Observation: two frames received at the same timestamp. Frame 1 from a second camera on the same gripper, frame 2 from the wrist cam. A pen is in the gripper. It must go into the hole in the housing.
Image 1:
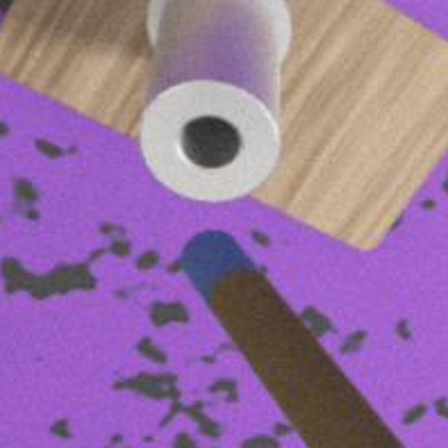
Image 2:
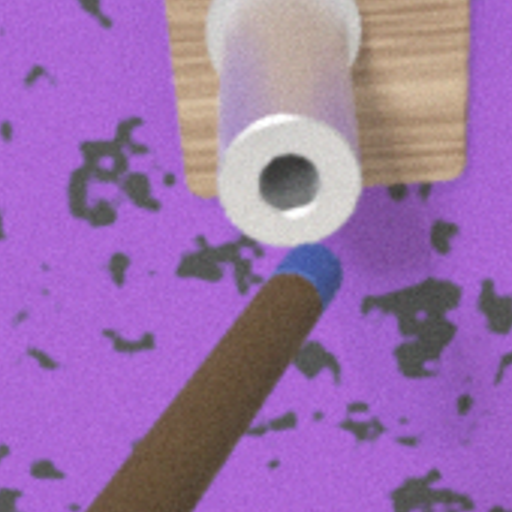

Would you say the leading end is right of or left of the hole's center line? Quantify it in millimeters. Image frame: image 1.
right, 0.8 mm
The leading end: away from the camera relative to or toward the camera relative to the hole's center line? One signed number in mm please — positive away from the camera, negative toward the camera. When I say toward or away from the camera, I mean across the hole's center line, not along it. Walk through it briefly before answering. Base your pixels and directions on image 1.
Image 1: leading end at (207, 253), hole at (210, 144)
Image 2: leading end at (313, 270), hole at (289, 185)
Let g be the gap along the axis, d the offset away from image 1's camera, and s the offset to the right in image 1
s ≈ 0.8 mm
In image 1 it looks 13.1 mm out along the axis: 0.45 g + 0.89 d = 13.1
In image 2 it looks 9.6 mm out along the axis: 0.49 g - 0.37 d - 0.79 s = 9.6
Solving: g = 23.2 mm, d = 3.0 mm
Answer: +3.0
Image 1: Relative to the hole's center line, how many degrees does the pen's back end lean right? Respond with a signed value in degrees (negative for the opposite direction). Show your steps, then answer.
Leading end at (207, 253)
30 mm back along its center line: (299, 373)
If it were straight, that would be at (195, 407)
The difference has a component of 100.1 px right
At about 10.19 px/mm, that's 100.1 / 10.19 = 9.8 mm
Its back end leans asin(9.8 / 30) = 19° that way, so its leading end points left
Answer: +19
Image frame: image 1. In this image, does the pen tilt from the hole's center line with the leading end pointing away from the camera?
yes
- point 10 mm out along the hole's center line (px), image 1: (206, 179)
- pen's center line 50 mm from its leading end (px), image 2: (188, 445)
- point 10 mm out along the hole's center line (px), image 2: (291, 227)
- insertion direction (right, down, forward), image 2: [0.00, -0.72, 0.70]
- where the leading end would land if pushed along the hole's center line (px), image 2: (308, 169)
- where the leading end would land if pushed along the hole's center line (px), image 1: (214, 164)
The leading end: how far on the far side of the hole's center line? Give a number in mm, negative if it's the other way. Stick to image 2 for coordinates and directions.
-2.0
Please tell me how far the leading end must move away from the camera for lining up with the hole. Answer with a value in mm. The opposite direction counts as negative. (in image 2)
+2.0
